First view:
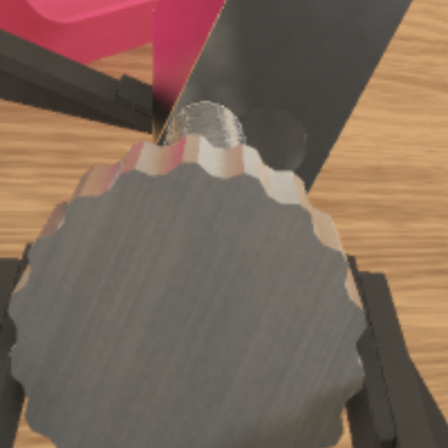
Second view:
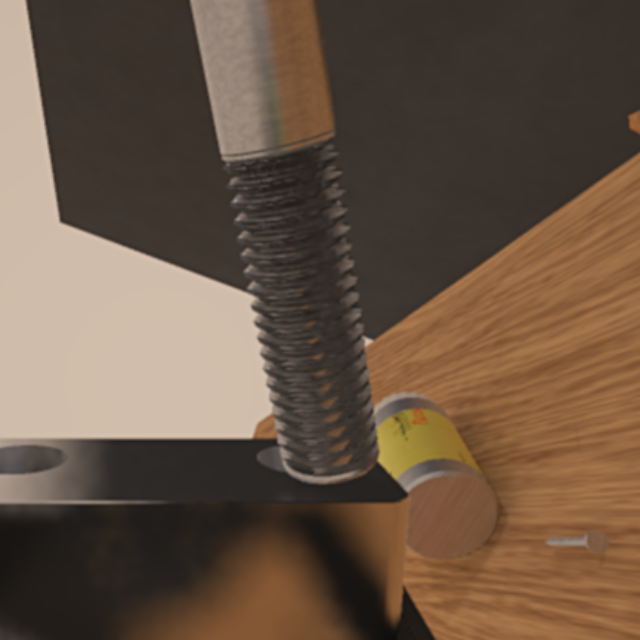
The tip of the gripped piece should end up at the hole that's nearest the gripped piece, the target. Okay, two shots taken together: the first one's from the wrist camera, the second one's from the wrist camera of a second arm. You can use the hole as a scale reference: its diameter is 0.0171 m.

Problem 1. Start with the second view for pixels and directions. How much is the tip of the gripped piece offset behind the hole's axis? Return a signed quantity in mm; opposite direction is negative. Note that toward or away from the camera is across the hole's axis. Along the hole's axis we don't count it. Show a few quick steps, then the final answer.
The second view: leading end at [330, 458], hole at [304, 458]
The first view: leading end at [205, 139], hole at [265, 145]
Let g be the gap along the axis, d the offset away from the second view's camera, and s the offset to the right in the second view
s ≈ 4.4 mm
In the second view it looks 0.3 mm out along the axis: 0.95 g + 0.31 d - 0.01 s = 0.3
In the first view it looks -11.4 mm across the axis (right is positive): 0.66 d - 0.75 s = -11.4
Solving: g = 4.4 mm, d = -12.3 mm
Answer: -12.3

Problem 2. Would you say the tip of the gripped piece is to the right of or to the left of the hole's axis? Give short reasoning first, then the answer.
Leading end at [330, 458], hole at [304, 458]
Gap along the axis ≈ 4.3 mm
Pushed straight in, it lands at [329, 483]
Its miss has a component of 26.4 px to the right
Scale that way ≈ 5.93 px/mm
Offset = 26.4 / 5.93 = 4.5 mm
Answer: Right

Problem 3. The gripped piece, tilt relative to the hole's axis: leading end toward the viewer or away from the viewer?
Away

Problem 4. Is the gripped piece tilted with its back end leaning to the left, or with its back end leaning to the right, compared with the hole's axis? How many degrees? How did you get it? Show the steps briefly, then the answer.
Leading end at [330, 458]
50 mm back along its center line: [277, 144]
If it were straight, that would be at [348, 135]
The difference has a component of 67.8 px to the left
At about 7.22 px/mm, that's 67.8 / 7.22 = 9.4 mm
Its back end leans asin(9.4 / 50) = 11° that way, so its leading end points to the right
Answer: Left, 11 degrees

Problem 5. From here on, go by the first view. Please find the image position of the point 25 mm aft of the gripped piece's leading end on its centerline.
[202, 171]

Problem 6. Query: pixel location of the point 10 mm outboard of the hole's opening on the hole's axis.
[271, 171]

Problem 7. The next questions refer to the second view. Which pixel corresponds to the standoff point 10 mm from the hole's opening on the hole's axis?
[306, 405]

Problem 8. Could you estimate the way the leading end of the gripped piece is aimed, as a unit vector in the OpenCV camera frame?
[0.24, 0.89, 0.38]

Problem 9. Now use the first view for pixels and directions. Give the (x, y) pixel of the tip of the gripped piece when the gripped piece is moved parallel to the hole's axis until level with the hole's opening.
[204, 129]
